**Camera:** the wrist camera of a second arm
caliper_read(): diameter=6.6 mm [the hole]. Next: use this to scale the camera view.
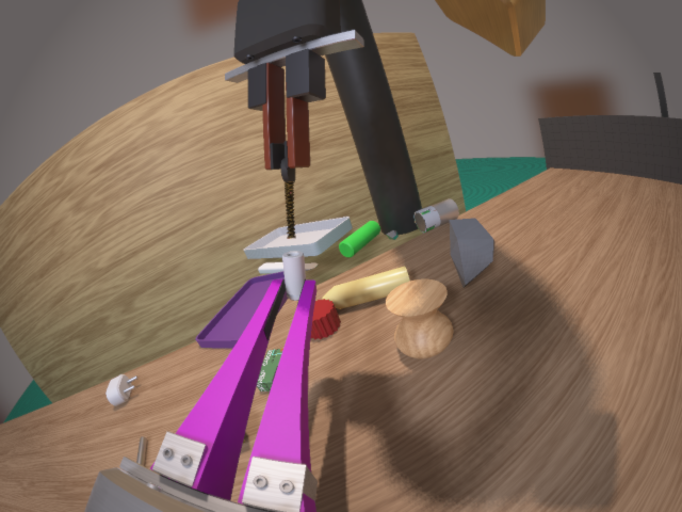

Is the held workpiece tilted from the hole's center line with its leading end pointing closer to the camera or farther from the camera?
Closer

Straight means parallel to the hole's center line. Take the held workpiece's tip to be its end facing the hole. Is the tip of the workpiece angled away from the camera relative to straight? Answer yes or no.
no

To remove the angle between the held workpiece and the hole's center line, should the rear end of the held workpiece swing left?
Yes

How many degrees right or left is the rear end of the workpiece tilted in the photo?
2° right.
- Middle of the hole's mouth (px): [292, 254]
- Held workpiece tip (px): [291, 238]
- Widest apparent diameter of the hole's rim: 11 px
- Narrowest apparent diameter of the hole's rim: 3 px
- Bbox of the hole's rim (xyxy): [287, 252, 298, 255]
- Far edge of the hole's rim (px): [292, 252]
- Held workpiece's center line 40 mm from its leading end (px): [288, 170]
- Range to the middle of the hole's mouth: 16.0 cm
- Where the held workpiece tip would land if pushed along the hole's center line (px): [292, 254]
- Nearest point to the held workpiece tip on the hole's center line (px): [291, 238]
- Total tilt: 11 degrees
